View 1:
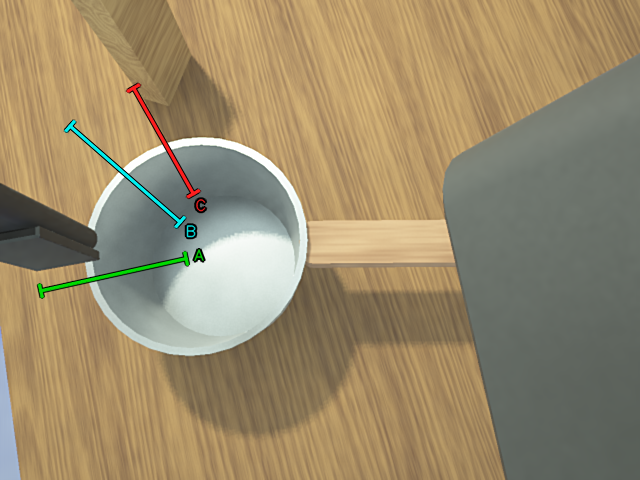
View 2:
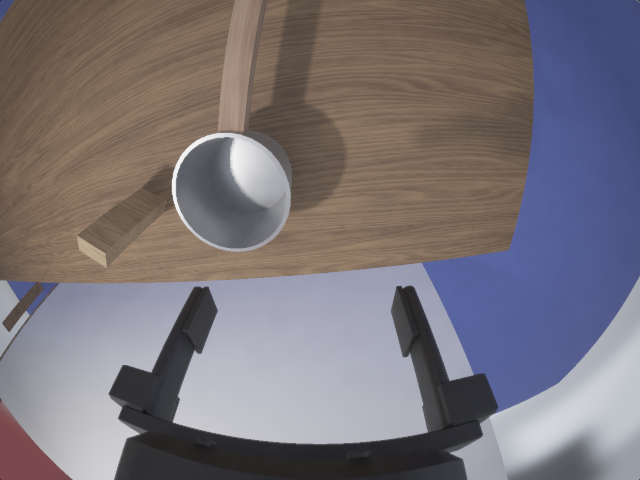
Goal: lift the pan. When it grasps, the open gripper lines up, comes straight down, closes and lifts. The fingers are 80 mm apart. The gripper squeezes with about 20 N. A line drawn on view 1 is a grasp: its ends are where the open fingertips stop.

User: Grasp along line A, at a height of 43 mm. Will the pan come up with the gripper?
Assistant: Yes.
